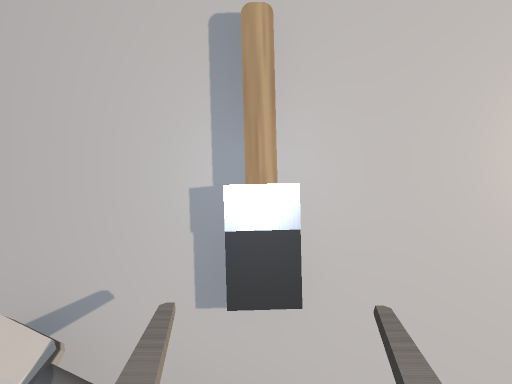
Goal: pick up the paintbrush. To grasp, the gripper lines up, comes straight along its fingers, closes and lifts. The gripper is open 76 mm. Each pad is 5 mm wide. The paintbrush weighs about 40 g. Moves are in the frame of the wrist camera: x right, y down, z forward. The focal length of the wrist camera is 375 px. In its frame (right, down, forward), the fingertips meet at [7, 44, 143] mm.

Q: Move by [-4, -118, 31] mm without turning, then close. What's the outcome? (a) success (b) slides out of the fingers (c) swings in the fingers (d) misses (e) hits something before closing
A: d
